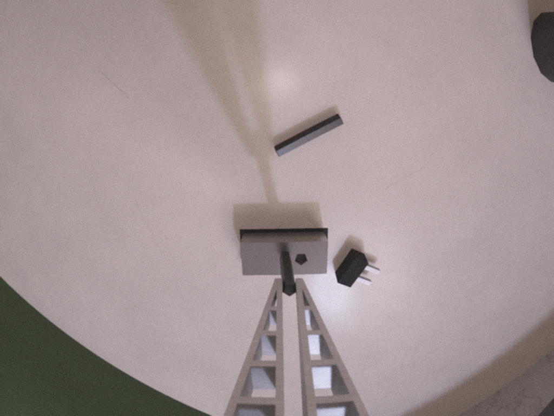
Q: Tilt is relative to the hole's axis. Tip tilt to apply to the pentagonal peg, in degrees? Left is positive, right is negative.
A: -2°
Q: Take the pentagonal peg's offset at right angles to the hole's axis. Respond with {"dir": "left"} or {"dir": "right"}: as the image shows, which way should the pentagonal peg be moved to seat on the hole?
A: {"dir": "right"}
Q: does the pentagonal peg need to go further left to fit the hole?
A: no
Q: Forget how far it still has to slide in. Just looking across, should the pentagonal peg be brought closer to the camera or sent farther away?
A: farther away
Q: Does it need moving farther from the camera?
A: Yes.
